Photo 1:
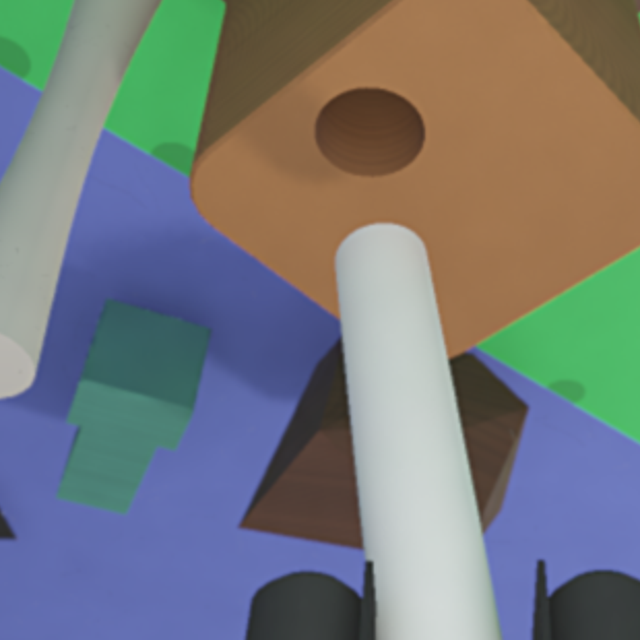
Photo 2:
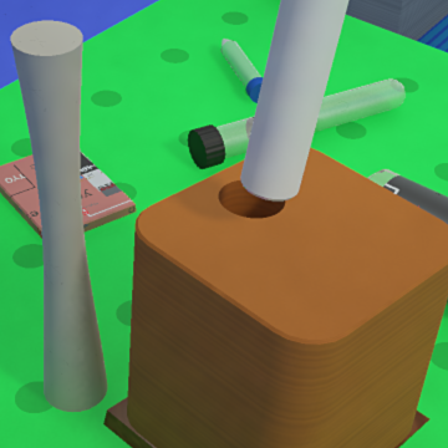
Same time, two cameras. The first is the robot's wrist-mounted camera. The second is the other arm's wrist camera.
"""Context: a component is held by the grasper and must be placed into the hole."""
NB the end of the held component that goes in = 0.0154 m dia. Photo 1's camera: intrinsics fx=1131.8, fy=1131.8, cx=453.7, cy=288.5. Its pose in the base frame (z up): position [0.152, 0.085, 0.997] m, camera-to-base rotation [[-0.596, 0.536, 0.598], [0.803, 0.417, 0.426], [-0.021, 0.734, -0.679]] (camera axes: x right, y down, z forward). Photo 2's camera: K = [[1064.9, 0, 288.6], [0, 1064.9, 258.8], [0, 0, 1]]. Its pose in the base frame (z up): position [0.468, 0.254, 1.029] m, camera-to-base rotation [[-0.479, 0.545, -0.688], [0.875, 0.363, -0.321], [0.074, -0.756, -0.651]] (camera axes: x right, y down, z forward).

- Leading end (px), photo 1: [380, 256]
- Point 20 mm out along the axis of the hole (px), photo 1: [367, 210]
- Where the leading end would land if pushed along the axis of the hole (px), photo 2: [263, 231]
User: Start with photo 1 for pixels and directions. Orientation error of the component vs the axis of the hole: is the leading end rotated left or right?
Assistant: Left
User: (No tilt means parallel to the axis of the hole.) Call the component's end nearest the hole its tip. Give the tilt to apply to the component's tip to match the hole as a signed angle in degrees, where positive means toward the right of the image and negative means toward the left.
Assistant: +6.0°
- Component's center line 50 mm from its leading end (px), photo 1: [414, 486]
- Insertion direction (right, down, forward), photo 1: [-0.03, -0.70, 0.71]
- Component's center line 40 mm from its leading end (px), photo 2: [304, 43]
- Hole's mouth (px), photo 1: [370, 133]
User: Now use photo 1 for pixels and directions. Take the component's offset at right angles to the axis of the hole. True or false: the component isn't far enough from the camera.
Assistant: False
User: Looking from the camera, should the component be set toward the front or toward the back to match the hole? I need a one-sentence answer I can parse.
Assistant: It should be set toward the front.
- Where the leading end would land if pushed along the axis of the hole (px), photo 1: [381, 201]
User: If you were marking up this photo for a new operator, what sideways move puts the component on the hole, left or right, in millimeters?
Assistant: Left, 2.3 mm
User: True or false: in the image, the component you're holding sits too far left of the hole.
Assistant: False
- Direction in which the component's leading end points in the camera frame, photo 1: [-0.14, -0.65, 0.75]
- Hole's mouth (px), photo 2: [251, 198]
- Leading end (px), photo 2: [268, 186]
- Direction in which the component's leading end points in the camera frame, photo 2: [-0.22, 0.82, 0.53]
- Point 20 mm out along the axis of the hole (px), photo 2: [259, 136]
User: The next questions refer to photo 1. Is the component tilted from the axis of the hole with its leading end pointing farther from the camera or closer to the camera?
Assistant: Farther
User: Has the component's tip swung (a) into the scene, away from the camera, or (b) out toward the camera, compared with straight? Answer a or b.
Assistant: a
